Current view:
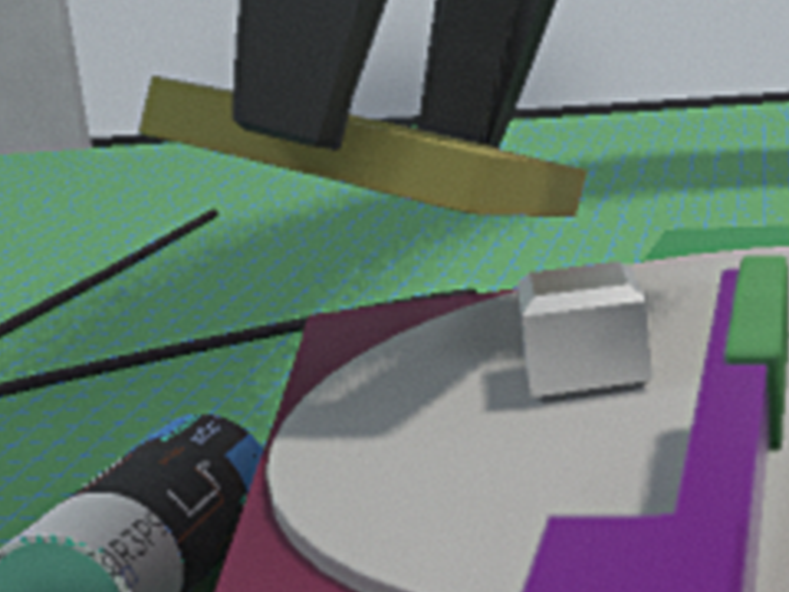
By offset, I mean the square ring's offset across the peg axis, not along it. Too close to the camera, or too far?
Too far.
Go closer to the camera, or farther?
Closer.
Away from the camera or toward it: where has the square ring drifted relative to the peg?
Away from it
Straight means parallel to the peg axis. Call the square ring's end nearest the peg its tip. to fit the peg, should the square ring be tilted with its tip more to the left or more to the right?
right
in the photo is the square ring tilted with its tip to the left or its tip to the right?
left
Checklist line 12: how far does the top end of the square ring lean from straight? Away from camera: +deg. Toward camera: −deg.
9°
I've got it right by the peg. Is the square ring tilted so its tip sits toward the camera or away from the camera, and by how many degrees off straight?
Tip toward the camera, 9°
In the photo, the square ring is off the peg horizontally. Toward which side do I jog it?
The right side
